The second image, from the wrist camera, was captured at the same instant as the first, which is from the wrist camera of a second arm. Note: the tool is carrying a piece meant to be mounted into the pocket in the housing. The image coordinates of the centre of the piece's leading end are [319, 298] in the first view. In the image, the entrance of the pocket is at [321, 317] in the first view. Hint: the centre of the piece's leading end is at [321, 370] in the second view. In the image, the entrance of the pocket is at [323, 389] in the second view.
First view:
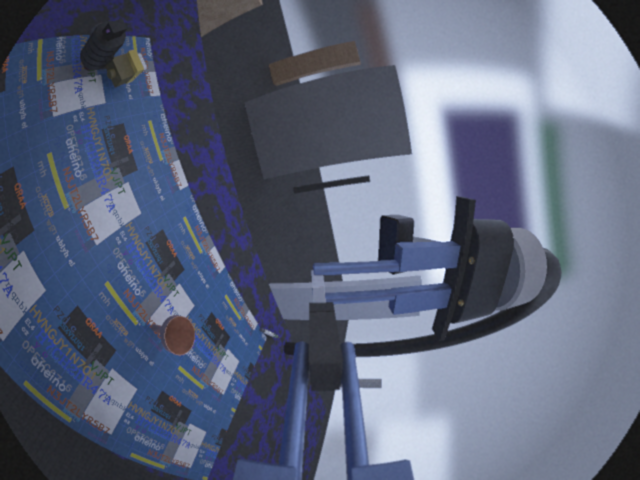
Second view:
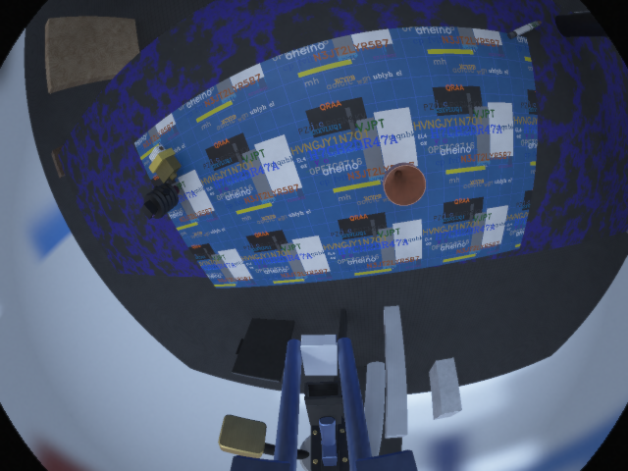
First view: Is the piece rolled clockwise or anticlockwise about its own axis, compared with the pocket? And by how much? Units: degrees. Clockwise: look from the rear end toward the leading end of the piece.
Clockwise, 3°
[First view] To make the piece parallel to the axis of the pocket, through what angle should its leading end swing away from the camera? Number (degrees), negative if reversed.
0
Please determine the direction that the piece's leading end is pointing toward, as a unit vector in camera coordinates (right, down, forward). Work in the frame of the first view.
[0.04, 0.32, -0.95]
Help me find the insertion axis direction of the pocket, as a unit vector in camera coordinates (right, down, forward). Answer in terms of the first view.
[0.04, 0.32, -0.95]
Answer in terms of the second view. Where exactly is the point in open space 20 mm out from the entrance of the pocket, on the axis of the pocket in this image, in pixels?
[321, 369]
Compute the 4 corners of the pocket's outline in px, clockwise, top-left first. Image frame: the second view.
[308, 384], [337, 382], [338, 395], [307, 396]
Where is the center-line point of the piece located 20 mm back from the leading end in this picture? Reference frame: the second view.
[319, 343]
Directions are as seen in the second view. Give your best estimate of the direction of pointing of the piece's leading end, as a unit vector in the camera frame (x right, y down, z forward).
[0.07, 0.95, 0.31]
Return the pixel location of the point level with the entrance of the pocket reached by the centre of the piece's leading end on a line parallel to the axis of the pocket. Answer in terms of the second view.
[323, 389]
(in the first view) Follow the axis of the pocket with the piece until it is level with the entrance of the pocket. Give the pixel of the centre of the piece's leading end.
[320, 317]
